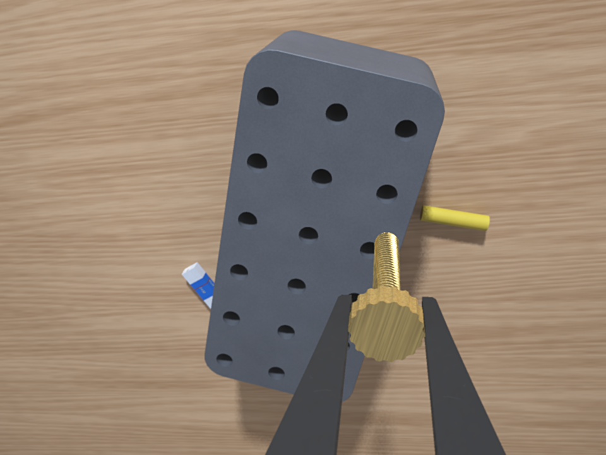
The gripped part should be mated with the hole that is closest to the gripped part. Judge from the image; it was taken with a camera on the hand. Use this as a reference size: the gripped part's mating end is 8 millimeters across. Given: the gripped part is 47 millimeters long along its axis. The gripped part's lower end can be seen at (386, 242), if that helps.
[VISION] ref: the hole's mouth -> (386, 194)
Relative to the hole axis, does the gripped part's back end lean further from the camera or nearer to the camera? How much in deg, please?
0°
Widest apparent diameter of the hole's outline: 21 px
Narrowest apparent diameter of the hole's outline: 19 px
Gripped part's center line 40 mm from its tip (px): (386, 314)
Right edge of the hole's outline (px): (397, 194)
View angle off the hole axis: 24°
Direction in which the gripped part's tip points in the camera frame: [0.14, -0.45, 0.88]
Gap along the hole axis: 39 mm
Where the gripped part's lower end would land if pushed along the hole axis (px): (386, 194)
